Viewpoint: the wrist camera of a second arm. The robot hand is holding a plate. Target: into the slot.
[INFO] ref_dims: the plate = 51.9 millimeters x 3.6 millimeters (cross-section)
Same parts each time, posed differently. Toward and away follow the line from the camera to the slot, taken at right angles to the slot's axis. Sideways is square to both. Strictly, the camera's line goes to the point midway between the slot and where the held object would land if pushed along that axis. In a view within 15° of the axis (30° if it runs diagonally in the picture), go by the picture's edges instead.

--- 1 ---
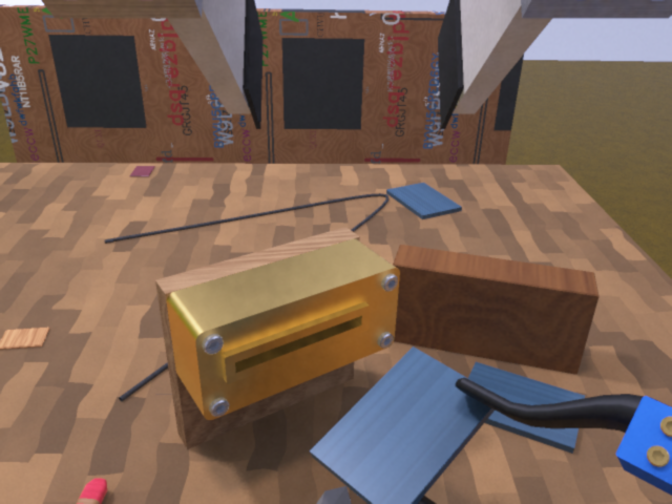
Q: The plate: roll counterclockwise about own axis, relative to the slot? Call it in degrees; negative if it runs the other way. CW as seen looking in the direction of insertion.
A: 17

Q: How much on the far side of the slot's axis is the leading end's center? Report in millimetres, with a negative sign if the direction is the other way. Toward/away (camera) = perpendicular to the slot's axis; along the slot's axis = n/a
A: 8.7

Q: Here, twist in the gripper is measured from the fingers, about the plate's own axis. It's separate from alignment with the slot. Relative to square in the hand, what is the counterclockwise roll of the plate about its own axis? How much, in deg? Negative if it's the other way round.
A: -26

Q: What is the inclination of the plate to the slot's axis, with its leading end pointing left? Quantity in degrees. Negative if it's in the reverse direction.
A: 10

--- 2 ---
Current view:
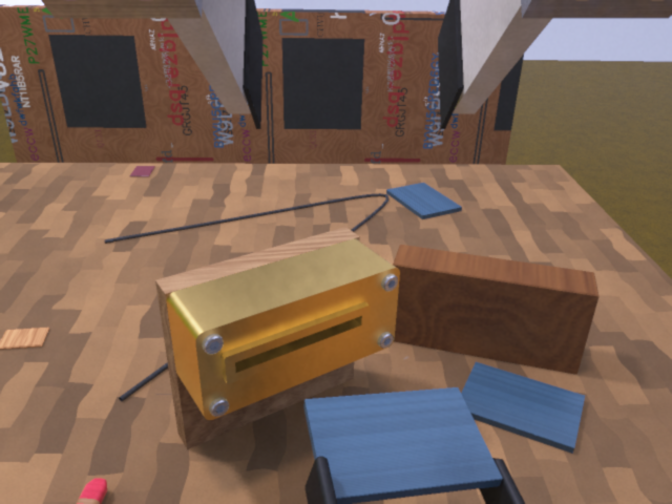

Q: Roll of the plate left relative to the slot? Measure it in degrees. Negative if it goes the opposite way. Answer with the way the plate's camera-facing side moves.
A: -3

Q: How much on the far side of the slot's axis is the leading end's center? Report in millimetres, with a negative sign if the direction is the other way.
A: 5.3

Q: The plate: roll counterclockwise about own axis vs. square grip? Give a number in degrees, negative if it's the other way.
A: 9

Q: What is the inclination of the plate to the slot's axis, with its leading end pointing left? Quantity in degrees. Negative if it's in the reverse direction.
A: -20

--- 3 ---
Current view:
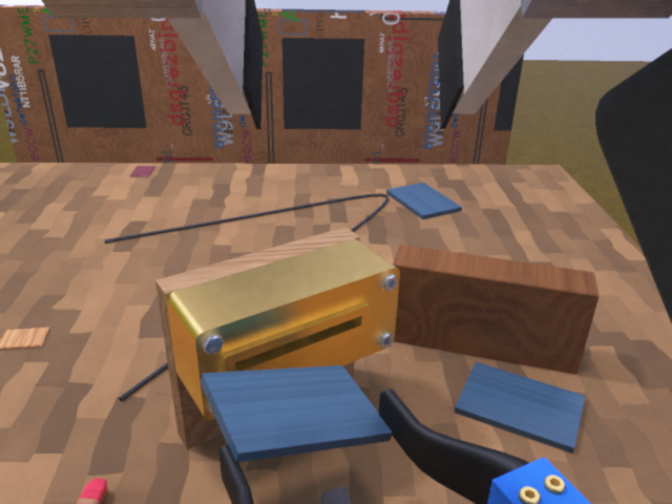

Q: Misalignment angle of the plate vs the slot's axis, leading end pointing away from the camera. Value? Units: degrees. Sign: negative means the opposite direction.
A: 3

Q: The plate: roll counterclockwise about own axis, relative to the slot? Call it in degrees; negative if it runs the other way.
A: -16

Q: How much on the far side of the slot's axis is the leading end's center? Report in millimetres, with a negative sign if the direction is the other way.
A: -8.6

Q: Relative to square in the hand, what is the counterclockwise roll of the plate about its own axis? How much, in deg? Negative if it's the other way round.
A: -16

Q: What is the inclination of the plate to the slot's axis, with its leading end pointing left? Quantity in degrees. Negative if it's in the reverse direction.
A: -6

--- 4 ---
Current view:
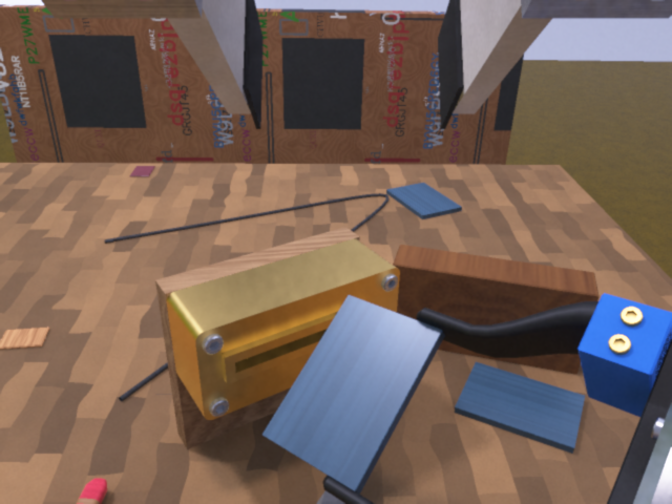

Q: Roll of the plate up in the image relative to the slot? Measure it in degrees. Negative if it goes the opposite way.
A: -34

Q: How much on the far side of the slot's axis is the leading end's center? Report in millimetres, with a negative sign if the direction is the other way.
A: -14.7

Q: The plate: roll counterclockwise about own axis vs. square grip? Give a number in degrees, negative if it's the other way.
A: 0

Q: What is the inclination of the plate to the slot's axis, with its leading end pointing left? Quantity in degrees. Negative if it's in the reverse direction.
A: 17

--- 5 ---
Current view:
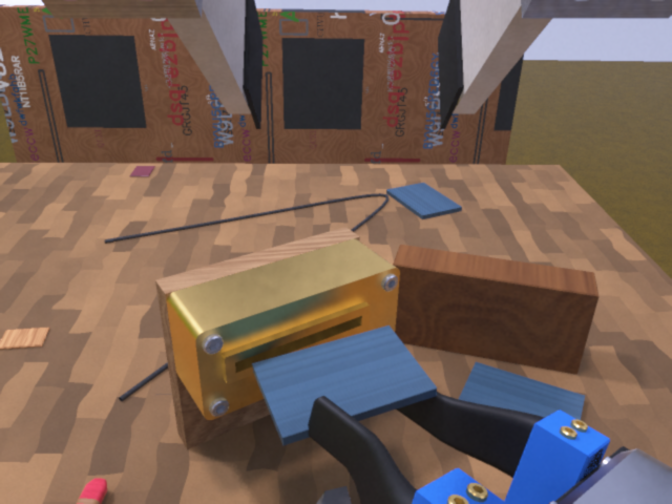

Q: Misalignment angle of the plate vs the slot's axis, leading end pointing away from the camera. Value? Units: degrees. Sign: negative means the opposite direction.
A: 6

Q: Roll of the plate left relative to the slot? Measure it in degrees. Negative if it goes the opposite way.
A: 4

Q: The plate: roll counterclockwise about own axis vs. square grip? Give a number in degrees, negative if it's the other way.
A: 23

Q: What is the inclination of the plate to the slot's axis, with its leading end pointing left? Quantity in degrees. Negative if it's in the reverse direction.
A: -10

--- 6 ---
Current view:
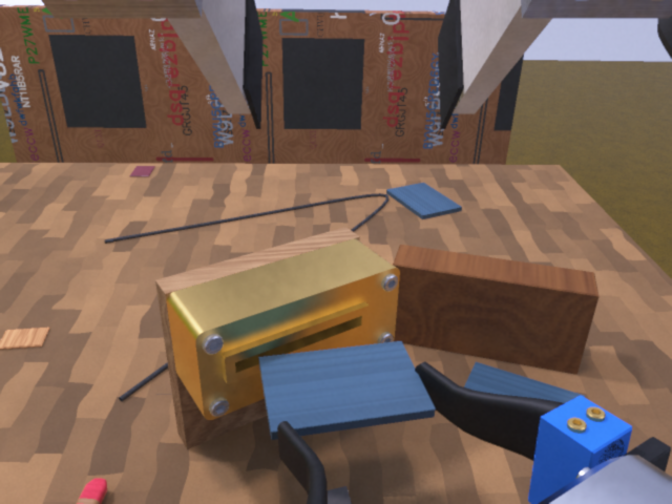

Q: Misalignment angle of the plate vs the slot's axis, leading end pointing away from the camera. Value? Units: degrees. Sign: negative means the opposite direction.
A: 12

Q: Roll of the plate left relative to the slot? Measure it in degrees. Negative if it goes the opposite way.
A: 0

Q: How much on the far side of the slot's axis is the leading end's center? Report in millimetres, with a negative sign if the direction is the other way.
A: 4.5

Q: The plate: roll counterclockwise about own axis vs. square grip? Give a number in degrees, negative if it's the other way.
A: 1

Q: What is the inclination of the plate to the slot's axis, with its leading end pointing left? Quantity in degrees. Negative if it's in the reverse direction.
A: -17

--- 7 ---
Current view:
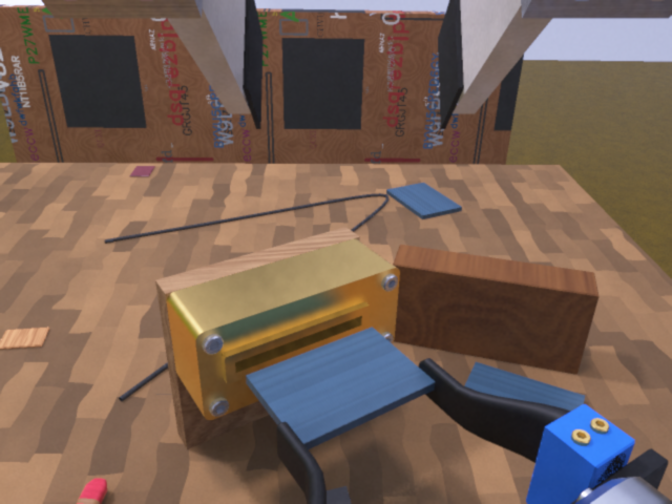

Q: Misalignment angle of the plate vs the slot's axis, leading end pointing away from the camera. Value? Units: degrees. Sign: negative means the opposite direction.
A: 0

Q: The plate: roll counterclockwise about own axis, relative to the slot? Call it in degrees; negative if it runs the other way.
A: 0

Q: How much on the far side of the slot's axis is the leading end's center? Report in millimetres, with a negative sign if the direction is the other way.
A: 0.0

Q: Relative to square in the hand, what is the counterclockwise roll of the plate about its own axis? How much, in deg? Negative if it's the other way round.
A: 0

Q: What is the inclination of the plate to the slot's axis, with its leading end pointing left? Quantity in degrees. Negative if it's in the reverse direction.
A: 0

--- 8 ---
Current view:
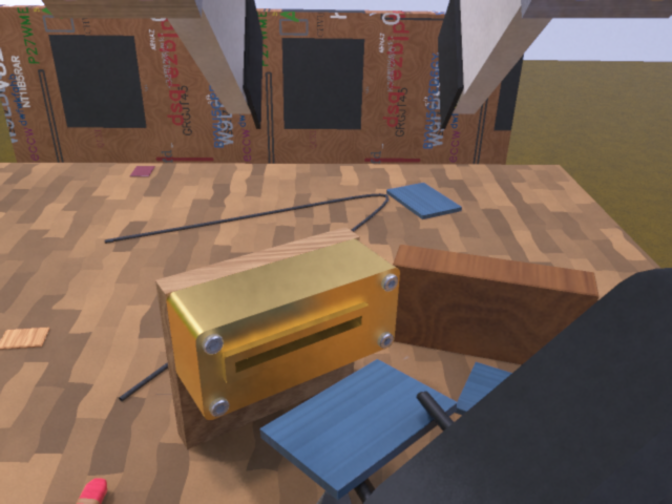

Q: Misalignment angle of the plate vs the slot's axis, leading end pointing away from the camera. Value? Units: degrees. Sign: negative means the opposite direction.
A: 1

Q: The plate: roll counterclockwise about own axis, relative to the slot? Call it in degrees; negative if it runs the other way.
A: 0

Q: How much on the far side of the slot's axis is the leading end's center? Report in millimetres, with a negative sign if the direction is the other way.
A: 1.5

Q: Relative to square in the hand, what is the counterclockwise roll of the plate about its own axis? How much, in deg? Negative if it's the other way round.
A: -31

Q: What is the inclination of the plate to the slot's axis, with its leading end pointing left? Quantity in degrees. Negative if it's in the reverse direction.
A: 12
